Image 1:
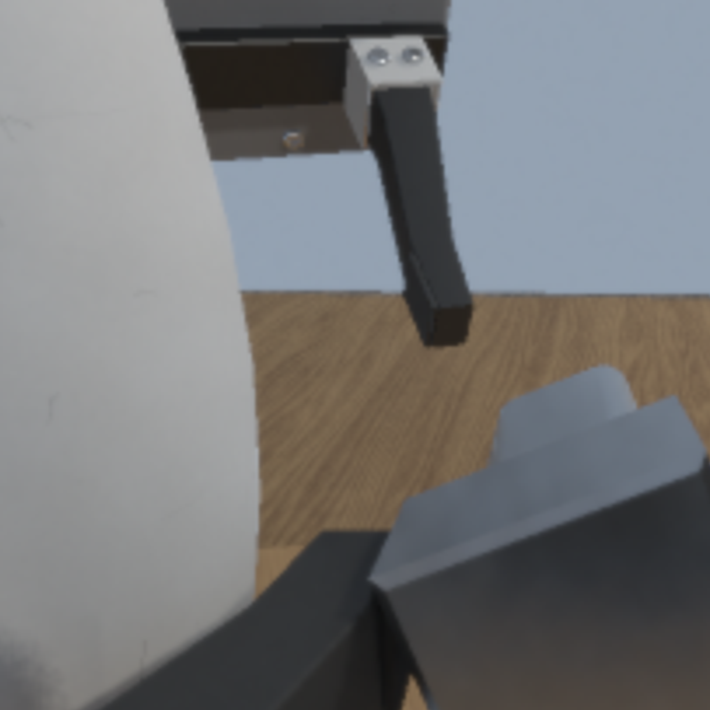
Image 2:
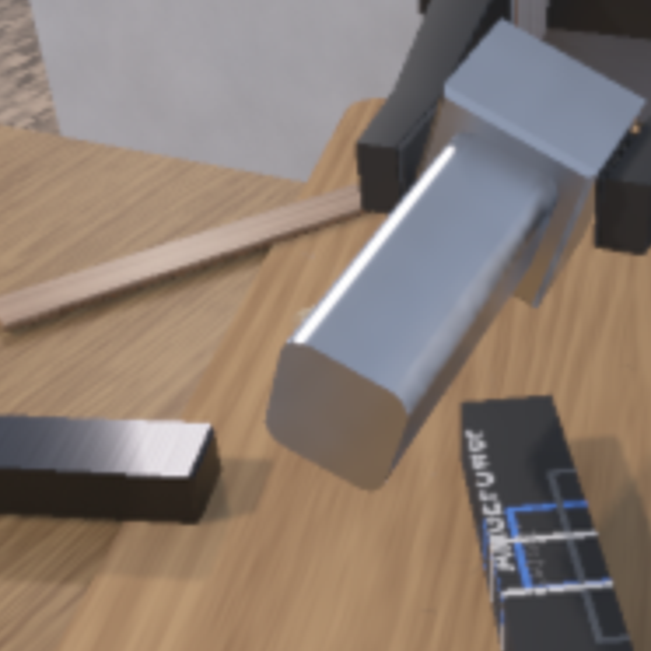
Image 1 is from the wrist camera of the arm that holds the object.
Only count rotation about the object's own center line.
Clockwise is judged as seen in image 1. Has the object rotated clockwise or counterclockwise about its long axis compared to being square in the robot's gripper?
counterclockwise

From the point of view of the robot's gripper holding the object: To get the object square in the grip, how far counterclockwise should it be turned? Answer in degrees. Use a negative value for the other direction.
-21.6

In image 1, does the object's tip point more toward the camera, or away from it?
away
